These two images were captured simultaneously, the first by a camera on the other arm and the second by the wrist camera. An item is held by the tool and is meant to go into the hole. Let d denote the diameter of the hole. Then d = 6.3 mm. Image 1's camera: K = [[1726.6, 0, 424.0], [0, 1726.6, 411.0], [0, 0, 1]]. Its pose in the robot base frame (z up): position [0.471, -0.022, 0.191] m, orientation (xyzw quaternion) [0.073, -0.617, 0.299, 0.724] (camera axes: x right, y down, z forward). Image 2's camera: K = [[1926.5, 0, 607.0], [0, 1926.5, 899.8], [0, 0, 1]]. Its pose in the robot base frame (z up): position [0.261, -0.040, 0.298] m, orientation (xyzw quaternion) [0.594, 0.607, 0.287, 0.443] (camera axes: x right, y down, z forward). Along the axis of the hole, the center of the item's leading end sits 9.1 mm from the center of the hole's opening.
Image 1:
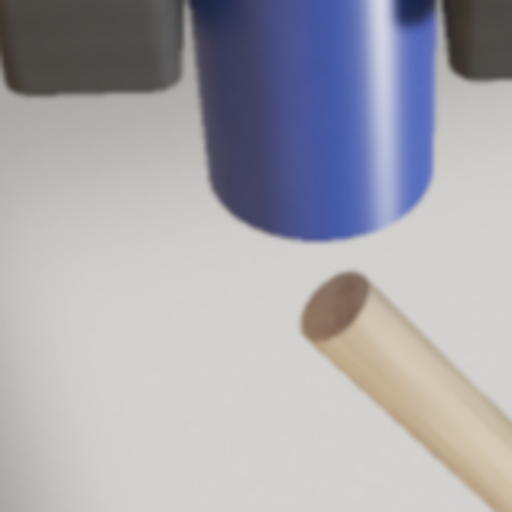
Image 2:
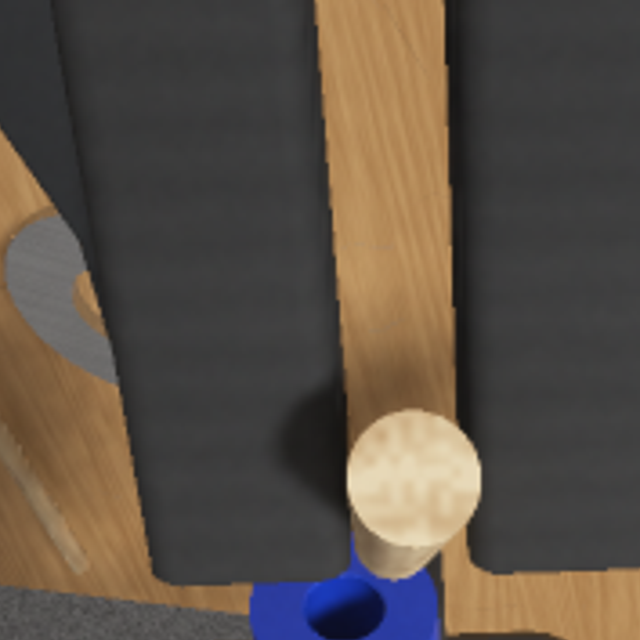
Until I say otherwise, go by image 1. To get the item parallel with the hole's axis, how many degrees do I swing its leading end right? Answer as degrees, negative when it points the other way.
35
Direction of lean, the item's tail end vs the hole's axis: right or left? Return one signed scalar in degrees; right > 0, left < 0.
35
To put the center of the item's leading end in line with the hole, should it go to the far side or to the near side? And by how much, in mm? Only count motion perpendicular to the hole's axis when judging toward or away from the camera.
far side, 4.1 mm
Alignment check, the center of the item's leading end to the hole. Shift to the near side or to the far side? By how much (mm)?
far side, 4.1 mm
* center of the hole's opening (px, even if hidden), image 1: (320, 164)
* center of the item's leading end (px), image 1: (334, 306)
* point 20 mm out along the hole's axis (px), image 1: (330, 369)
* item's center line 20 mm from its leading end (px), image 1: (491, 456)
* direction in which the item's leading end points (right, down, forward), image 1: [-0.56, -0.53, -0.64]
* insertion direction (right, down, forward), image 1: [0.01, -0.65, -0.76]
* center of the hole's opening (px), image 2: (343, 607)
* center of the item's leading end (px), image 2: (393, 539)
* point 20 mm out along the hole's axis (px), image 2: (328, 440)
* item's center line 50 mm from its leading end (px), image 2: (408, 495)
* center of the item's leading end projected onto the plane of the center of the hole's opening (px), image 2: (396, 609)
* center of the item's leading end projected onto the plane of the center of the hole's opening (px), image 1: (329, 206)
